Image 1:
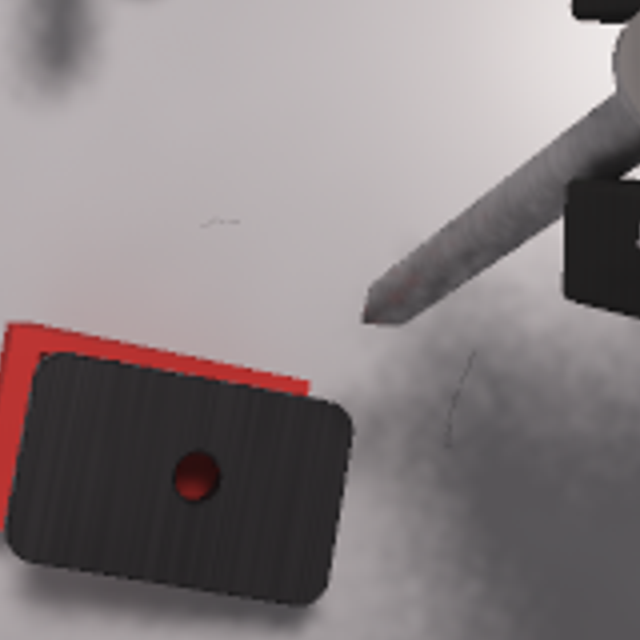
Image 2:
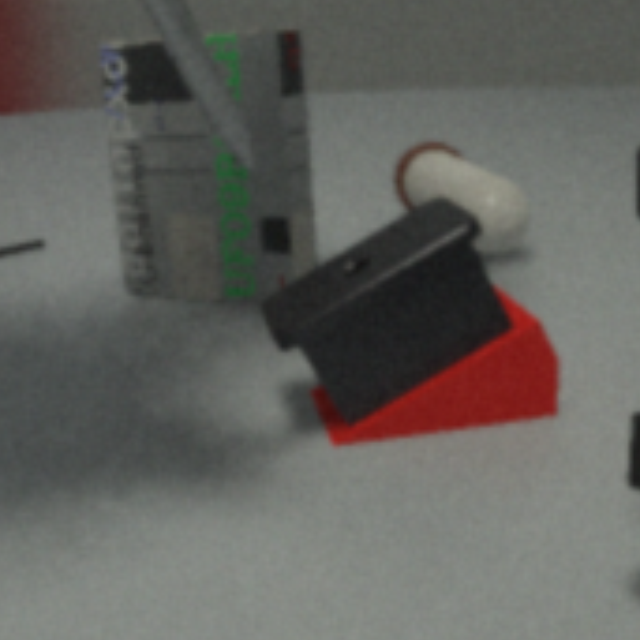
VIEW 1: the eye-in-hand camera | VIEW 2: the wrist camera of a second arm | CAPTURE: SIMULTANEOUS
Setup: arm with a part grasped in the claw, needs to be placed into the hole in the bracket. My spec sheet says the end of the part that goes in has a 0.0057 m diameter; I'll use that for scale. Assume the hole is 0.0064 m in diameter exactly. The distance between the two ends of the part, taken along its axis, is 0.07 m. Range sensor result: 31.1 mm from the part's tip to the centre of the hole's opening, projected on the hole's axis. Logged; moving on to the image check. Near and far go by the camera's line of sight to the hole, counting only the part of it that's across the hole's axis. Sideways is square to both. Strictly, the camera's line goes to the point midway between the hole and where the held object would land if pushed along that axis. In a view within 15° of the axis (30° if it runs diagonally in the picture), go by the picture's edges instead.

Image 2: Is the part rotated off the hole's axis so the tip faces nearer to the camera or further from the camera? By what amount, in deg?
18 degrees further

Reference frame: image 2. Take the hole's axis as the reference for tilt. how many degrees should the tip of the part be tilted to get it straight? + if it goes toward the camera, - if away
+18°

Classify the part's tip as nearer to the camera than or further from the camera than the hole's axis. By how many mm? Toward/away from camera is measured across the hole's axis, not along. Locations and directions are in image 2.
25.3 mm nearer

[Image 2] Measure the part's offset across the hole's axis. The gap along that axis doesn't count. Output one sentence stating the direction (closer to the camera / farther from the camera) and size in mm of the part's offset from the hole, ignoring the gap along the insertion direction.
The part is 25.3 mm closer to the camera.

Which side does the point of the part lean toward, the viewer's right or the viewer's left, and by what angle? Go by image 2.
The viewer's left, 3°

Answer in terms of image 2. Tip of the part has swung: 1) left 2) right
1

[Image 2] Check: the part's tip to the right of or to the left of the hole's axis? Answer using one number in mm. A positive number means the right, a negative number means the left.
-6.9

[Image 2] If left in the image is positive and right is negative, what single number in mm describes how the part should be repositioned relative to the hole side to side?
-6.9 mm
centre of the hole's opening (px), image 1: [199, 478]
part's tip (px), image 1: [364, 320]
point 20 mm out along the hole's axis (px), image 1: [239, 508]
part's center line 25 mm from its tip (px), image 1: [451, 257]
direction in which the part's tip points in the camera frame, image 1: [-0.17, 0.41, 0.90]
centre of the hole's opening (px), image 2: [354, 267]
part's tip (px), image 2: [253, 171]
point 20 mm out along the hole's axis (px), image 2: [304, 181]
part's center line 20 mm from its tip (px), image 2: [199, 70]
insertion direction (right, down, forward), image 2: [0.49, 0.81, 0.32]
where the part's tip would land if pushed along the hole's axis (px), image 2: [345, 325]
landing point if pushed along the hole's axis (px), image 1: [284, 304]
